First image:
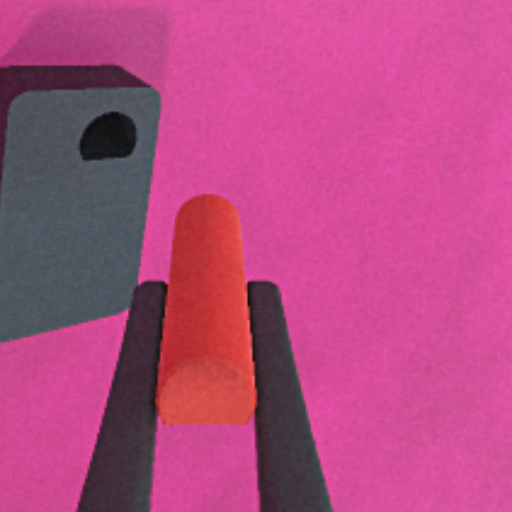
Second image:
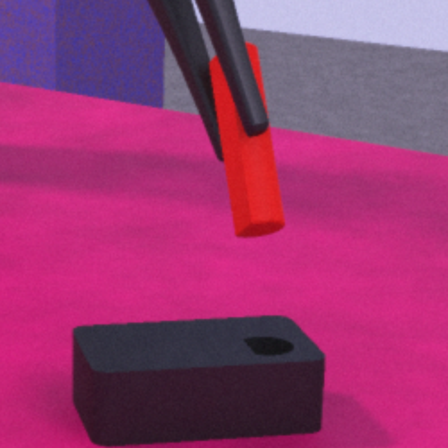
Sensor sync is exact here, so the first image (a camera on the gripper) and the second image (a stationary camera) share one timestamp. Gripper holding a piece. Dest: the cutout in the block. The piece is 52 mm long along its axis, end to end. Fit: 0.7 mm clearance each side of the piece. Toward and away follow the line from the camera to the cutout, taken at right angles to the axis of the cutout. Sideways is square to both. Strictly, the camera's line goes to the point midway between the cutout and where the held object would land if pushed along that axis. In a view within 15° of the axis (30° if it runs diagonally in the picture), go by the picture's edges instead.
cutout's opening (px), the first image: (109,141)
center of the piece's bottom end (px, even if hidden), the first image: (207,223)
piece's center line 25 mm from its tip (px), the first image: (207,291)
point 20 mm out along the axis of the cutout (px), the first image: (142,172)
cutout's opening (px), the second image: (265,345)
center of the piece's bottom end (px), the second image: (258,230)
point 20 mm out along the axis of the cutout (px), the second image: (268,278)
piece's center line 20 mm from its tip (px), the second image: (247,160)
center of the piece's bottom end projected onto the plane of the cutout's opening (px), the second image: (253,357)
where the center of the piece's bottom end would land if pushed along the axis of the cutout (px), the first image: (136,160)
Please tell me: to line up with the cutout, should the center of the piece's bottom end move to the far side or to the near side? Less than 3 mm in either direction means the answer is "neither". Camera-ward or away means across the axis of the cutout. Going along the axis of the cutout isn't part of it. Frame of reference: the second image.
far side
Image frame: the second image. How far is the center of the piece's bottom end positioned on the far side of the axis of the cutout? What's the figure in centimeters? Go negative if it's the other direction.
-1.0
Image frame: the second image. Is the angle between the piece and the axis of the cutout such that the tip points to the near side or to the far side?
near side
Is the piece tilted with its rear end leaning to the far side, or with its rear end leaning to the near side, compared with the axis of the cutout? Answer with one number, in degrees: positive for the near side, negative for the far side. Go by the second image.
-30
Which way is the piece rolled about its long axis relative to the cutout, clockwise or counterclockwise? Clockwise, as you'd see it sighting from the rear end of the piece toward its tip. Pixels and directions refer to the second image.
counterclockwise
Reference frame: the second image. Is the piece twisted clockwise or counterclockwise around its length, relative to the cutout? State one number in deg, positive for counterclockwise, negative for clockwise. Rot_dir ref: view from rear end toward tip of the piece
8
